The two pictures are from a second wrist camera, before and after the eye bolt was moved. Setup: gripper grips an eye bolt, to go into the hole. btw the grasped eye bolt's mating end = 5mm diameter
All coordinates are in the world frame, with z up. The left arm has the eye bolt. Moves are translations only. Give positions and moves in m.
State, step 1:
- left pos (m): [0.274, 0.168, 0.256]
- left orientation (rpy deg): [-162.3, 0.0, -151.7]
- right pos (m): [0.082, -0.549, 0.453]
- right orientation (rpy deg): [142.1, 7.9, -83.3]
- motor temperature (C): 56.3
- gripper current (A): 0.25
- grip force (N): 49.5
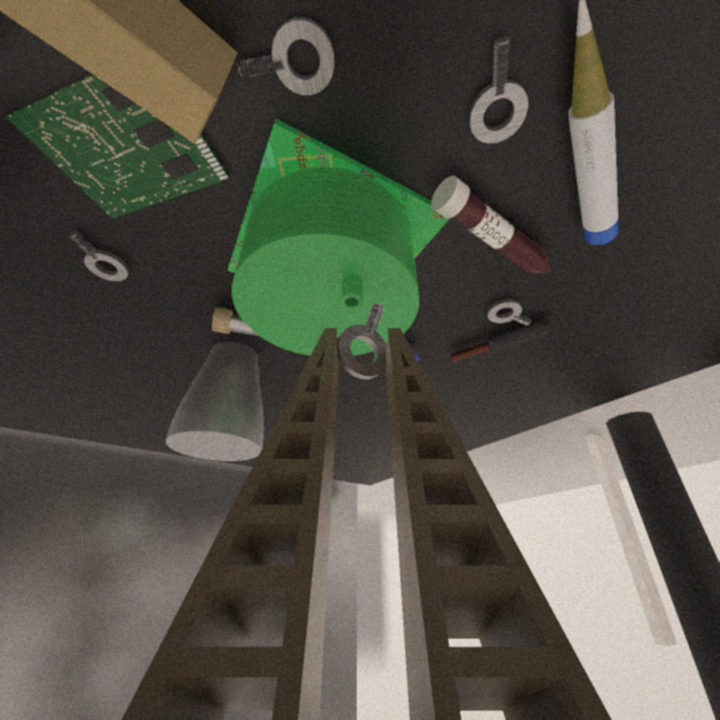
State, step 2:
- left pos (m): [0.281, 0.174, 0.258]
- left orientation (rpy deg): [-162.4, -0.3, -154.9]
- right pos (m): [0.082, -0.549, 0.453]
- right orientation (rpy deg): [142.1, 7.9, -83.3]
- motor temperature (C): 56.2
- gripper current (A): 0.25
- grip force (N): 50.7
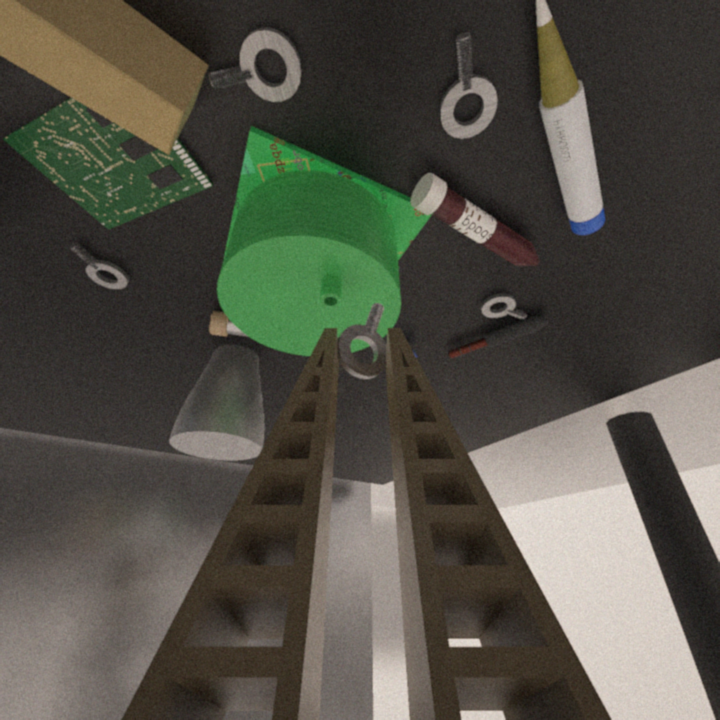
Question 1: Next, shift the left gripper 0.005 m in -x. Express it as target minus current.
[-0.005, 0.000, 0.000]

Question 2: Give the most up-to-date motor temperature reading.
56.2 C
